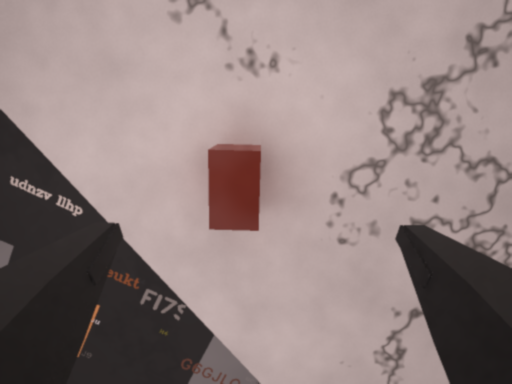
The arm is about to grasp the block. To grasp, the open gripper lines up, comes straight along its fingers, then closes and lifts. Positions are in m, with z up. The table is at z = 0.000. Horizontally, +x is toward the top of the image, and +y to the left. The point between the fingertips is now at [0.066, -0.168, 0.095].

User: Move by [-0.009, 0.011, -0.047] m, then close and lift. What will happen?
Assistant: The fingers miss it, and close on air.

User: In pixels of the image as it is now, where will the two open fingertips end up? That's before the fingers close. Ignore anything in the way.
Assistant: [144, 213] and [330, 214]

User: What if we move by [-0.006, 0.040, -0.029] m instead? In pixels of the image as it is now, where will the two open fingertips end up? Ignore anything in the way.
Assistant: [62, 218] and [272, 219]

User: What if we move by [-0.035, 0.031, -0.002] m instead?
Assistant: [52, 316] and [300, 319]
